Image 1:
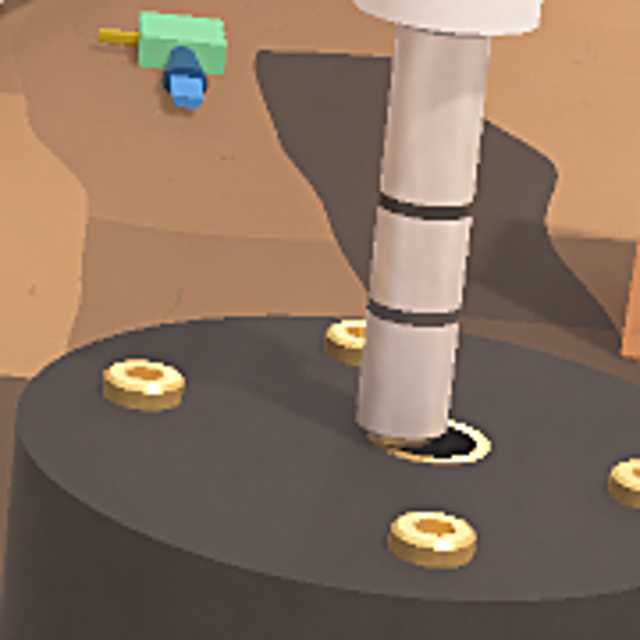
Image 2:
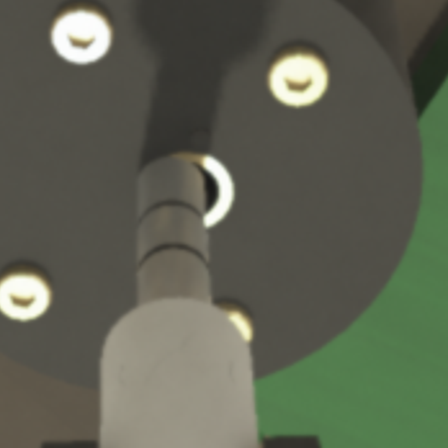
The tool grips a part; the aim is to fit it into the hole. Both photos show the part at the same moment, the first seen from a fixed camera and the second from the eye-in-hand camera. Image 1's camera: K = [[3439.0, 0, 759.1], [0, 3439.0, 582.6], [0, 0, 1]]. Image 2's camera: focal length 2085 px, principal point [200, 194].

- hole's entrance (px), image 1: [427, 439]
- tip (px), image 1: [399, 435]
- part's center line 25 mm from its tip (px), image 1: [438, 85]
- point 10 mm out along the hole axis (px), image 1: [445, 305]
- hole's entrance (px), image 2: [186, 191]
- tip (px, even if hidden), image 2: [170, 181]
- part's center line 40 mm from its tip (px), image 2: [178, 432]
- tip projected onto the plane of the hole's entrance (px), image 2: [170, 179]
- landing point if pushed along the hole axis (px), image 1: [399, 439]
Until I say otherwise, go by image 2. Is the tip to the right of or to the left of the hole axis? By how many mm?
left, 1.5 mm
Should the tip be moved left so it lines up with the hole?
no
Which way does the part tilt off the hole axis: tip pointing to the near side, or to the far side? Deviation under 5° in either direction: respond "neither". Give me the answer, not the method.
neither
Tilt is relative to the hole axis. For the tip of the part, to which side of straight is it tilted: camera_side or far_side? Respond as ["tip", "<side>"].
["tip", "far_side"]
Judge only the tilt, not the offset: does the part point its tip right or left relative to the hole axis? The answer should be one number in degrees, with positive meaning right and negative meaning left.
-1
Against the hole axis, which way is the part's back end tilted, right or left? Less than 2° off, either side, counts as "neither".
neither
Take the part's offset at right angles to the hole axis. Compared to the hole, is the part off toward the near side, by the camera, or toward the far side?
Toward the near side, 1.4 mm.
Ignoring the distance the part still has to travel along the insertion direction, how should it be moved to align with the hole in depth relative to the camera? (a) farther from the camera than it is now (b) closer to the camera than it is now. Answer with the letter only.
a
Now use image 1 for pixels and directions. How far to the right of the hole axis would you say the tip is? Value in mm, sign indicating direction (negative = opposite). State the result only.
-2.0
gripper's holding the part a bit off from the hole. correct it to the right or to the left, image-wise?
to the right
